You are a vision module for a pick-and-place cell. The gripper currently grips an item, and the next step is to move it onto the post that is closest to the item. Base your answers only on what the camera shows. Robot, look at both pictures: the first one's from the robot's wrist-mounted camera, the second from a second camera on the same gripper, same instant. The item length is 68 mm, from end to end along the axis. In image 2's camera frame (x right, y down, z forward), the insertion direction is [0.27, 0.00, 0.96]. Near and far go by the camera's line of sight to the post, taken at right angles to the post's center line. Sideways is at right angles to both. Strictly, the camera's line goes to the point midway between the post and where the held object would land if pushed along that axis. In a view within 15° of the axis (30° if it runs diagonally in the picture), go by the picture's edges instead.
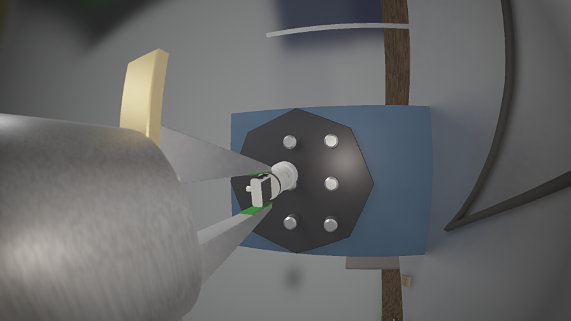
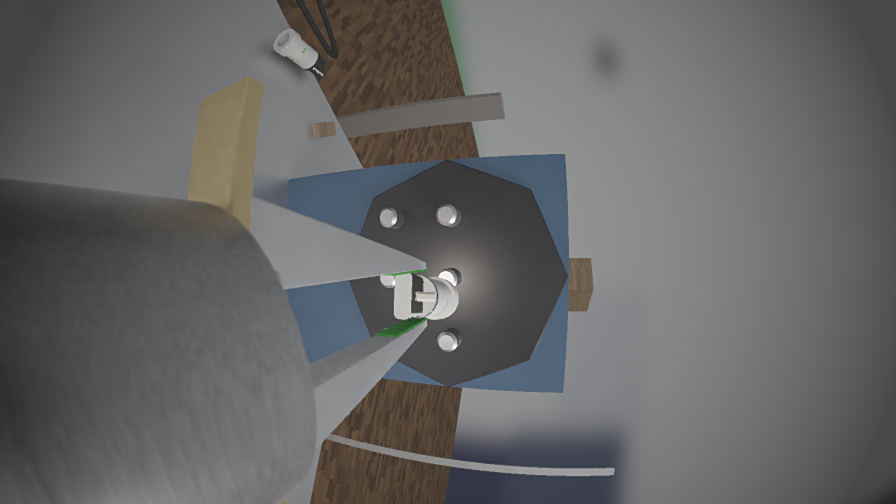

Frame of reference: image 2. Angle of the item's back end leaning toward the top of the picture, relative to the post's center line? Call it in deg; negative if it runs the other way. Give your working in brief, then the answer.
Leading end at (438, 298)
50 mm back along its center line: (414, 296)
If it were straight, that would be at (410, 310)
The difference has a component of 11.9 px toward the top of the picture
At about 1.89 px/mm, that's 11.9 / 1.89 = 6.3 mm
Its back end leans asin(6.3 / 50) = 7° that way, so its leading end points toward the bottom of the picture
So: +7
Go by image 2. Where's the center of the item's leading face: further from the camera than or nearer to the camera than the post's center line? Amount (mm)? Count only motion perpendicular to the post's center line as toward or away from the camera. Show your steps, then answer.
Image 2: leading end at (438, 298), post at (445, 279)
Image 1: leading end at (285, 174), post at (289, 183)
Let g be the gap along the axis, d the offset away from image 2's camera, and s the offset downward in image 2
s ≈ 10.7 mm
In image 2 it looks 8.0 mm out along the axis: 0.29 g + 0.95 d - 0.07 s = 8.0
In image 1 it looks 0.4 mm out along the axis: 0.28 g - 0.96 d - 0.04 s = 0.4
Solving: g = 16.9 mm, d = 4.1 mm
So: Further, 4.1 mm
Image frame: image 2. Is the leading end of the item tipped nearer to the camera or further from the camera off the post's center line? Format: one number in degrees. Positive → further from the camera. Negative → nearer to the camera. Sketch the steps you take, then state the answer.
Leading end at (438, 298)
50 mm back along its center line: (414, 296)
If it were straight, that would be at (410, 310)
The difference has a component of 8.4 px nearer to the camera
At about 1.73 px/mm, that's 8.4 / 1.73 = 4.9 mm
Its back end leans asin(4.9 / 50) = 6° that way, so its leading end points further from the camera
So: +6
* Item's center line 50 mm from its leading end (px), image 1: (265, 187)
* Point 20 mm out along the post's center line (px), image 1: (284, 185)
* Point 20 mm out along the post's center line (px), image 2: (437, 281)
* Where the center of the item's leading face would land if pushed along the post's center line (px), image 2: (445, 295)
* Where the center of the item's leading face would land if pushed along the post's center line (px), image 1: (289, 173)
